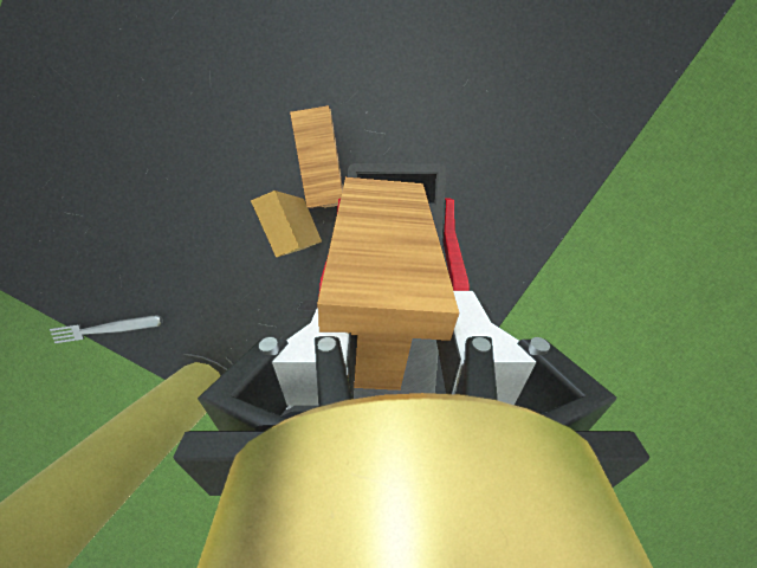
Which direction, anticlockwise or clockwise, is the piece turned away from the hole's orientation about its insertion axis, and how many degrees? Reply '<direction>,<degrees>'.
clockwise,5
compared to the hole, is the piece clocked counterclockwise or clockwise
clockwise
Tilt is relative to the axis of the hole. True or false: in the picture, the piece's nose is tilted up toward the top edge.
True
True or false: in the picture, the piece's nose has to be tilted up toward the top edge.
False
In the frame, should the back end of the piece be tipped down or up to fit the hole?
up
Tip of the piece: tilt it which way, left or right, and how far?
2° to the right
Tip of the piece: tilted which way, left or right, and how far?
2° to the left
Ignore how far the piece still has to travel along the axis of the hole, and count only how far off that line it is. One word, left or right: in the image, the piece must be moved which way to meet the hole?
right
